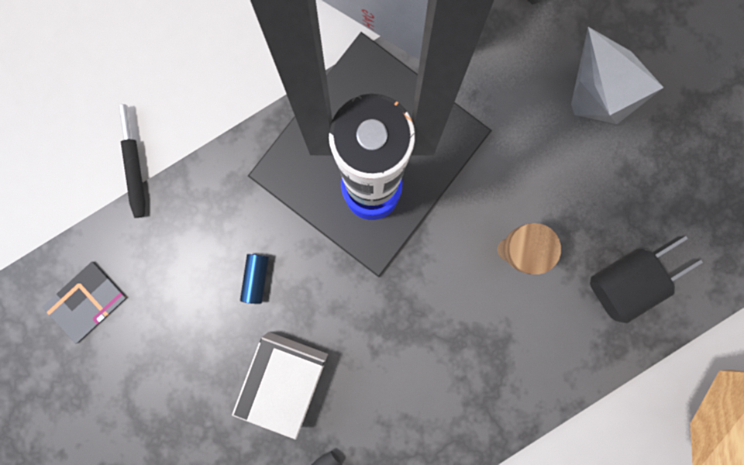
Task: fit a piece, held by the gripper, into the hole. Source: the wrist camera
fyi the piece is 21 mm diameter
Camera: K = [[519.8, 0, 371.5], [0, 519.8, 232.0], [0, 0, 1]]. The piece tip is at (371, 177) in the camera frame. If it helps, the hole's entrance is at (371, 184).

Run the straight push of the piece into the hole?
Yes. It's lined up and straight, so guide it straight in.
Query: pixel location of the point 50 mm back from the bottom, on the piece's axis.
(371, 151)
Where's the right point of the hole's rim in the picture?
(397, 184)
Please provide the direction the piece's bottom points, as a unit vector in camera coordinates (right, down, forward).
[0.00, 0.04, 1.00]
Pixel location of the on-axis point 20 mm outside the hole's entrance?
(371, 176)
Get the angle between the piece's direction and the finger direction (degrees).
13.9°
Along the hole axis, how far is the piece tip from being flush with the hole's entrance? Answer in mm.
Unclear from nearly end-on: roughly 4 to 26 mm. A look from the side would settle it.
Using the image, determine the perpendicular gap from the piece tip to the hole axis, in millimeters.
0.2 mm
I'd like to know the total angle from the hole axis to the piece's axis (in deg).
0.1°
